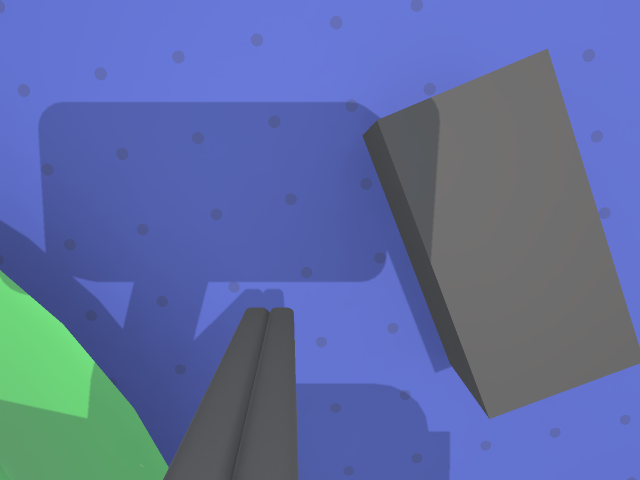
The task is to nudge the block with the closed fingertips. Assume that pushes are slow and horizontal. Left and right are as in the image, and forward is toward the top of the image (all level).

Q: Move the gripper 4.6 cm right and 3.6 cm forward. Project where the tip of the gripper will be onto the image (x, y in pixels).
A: (503, 160)

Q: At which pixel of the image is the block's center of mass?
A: (488, 237)

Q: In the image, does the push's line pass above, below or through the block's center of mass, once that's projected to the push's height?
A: Above it

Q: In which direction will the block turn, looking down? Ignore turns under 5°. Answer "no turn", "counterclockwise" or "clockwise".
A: clockwise
